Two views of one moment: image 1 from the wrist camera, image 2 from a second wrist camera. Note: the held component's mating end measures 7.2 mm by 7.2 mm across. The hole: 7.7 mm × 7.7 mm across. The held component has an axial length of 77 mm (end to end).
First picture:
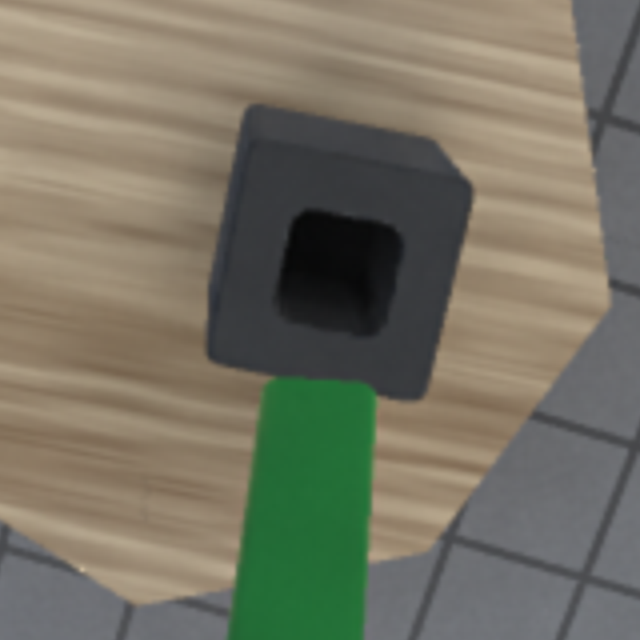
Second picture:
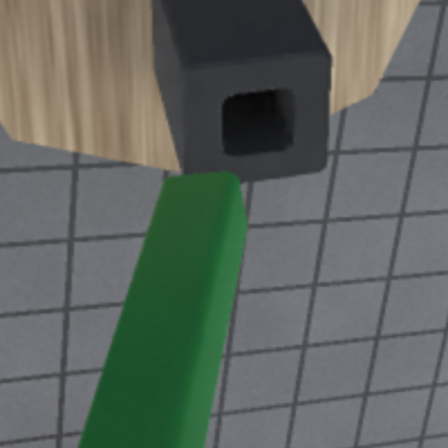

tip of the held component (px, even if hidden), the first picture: [317, 425]
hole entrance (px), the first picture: [338, 274]
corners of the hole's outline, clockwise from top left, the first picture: [294, 205], [408, 228], [381, 341], [270, 319]
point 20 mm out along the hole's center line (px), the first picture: [356, 334]
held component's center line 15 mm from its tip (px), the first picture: [303, 565]
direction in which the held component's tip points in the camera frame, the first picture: [0.11, -0.62, 0.78]
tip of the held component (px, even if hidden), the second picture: [205, 203]
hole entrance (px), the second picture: [258, 123]
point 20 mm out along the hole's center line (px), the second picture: [306, 247]
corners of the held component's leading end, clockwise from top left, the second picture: [165, 177], [233, 172], [244, 227], [178, 233]
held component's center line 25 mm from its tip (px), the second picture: [152, 411]
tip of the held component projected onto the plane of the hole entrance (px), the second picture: [185, 130]
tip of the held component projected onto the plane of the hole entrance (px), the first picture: [309, 382]

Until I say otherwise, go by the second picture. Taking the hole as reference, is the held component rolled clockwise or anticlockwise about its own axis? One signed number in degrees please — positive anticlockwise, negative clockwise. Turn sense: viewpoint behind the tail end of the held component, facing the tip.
10

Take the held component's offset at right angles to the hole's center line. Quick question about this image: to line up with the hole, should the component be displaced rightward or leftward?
It should be displaced rightward.

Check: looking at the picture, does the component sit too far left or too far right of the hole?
Too far left

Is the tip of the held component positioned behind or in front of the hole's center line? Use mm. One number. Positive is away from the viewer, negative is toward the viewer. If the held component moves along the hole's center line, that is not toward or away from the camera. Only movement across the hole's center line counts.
-2

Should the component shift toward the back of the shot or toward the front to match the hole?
Toward the back

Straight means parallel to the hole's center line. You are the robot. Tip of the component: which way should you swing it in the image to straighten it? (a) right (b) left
b

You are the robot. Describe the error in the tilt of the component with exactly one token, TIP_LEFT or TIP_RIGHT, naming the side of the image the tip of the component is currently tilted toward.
TIP_RIGHT

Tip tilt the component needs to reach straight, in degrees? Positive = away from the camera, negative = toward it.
-6°

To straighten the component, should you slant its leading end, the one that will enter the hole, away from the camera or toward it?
toward

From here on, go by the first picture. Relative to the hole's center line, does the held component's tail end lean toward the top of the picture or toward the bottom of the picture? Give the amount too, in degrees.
down, 18°

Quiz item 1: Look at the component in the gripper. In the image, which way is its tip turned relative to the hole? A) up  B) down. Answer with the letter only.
A

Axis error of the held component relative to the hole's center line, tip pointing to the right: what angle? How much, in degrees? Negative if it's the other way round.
5

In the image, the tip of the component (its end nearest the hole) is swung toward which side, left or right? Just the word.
right
